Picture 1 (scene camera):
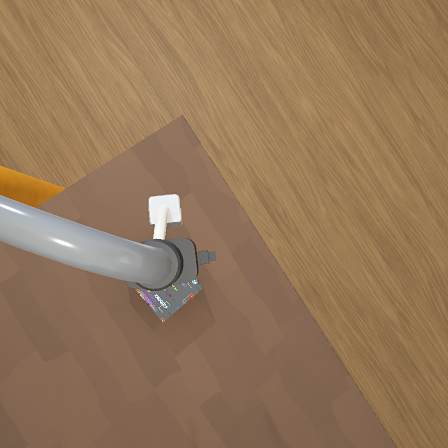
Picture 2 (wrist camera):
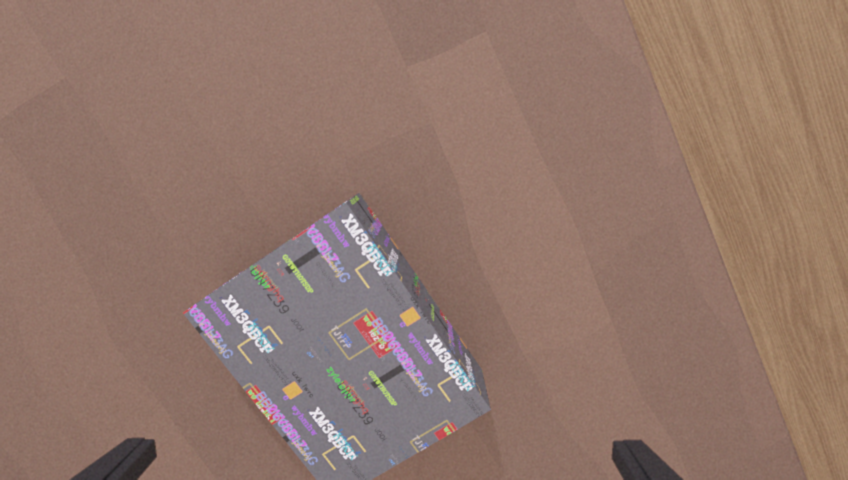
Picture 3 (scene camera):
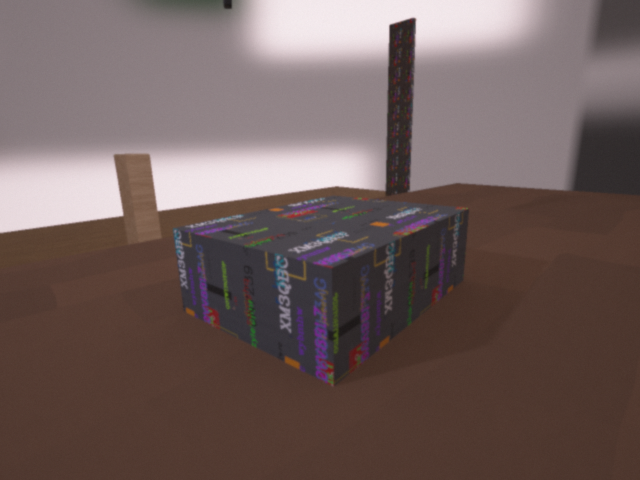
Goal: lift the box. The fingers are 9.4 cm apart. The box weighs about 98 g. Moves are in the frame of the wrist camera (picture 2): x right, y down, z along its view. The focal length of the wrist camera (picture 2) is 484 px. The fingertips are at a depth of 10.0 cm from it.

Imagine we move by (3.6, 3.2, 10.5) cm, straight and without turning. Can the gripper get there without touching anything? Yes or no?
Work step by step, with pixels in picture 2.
Path of the gripper's tip: (382, 448) to (489, 416)
Height above the table: 15.0 cm to 5.2 cm
Nothing is in the way.
Answer: Yes
